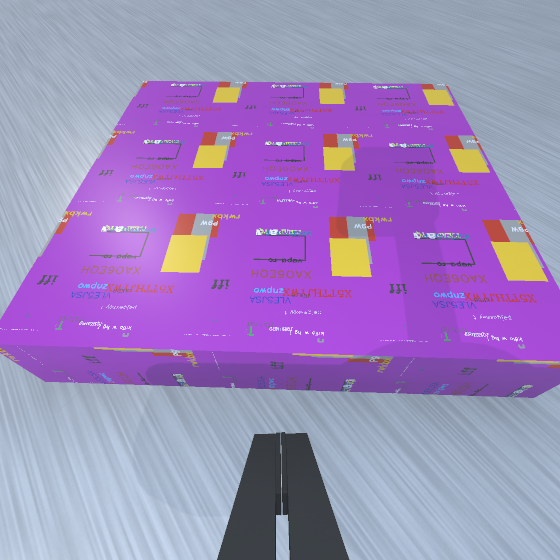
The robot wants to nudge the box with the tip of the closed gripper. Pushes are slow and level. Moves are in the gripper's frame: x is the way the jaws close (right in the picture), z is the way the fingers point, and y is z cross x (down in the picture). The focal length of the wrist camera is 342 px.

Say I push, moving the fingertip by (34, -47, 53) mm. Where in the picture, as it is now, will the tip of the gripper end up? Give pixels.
(355, 264)

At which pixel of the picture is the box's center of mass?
(290, 200)

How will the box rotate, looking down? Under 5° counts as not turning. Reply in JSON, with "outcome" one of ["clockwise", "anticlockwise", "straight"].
{"outcome": "anticlockwise"}
